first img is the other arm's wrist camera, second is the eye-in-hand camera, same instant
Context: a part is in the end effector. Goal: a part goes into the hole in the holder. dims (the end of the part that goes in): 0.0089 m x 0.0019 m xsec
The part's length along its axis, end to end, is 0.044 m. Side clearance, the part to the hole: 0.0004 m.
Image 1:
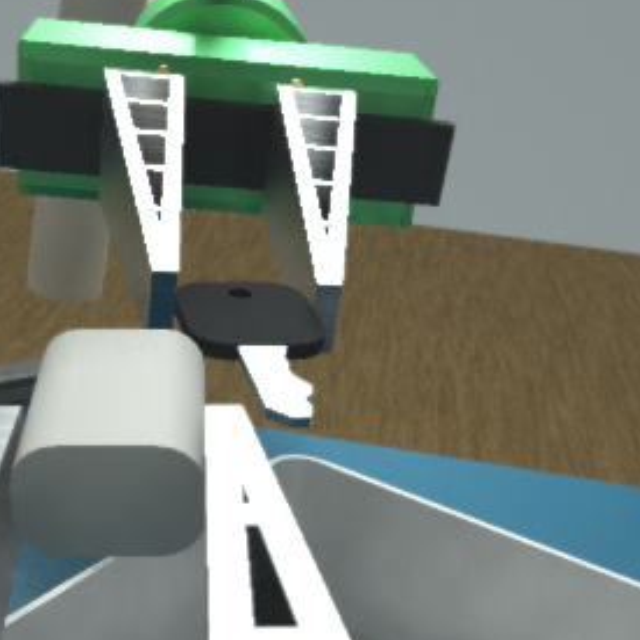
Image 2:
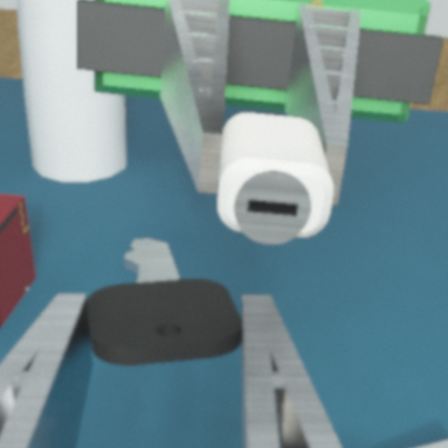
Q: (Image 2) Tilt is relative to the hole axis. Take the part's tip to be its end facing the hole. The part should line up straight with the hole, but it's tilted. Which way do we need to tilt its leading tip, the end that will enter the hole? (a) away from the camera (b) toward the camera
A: b
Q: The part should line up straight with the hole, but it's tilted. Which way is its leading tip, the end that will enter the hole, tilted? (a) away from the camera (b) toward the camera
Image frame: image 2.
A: a
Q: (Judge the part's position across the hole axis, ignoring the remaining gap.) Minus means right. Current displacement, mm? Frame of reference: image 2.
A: 24 mm
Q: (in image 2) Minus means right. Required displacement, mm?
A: -24 mm
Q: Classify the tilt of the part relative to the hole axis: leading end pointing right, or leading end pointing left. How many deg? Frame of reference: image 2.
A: 11 degrees left
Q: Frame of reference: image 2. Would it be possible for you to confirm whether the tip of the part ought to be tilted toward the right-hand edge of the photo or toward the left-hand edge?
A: It ought to be tilted toward the right-hand edge.
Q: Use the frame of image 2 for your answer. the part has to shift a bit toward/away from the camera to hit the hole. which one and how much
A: toward, 8 mm
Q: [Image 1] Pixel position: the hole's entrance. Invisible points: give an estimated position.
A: (128, 381)
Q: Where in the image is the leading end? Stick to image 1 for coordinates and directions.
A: (301, 422)
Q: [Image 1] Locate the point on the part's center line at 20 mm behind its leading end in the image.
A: (266, 355)
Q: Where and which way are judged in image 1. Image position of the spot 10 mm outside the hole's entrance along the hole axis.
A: (132, 349)
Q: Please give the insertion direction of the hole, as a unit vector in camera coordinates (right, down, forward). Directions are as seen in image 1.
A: [0.00, 0.54, -0.84]
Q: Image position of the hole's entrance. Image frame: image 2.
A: (272, 207)
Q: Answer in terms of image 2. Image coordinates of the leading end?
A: (141, 243)
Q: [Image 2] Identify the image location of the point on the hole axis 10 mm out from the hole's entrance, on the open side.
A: (274, 228)
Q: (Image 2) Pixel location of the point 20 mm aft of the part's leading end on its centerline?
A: (153, 286)
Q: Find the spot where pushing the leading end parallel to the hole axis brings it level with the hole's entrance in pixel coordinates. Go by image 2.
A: (143, 236)
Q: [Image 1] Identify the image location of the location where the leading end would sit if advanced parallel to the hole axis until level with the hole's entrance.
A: (303, 434)
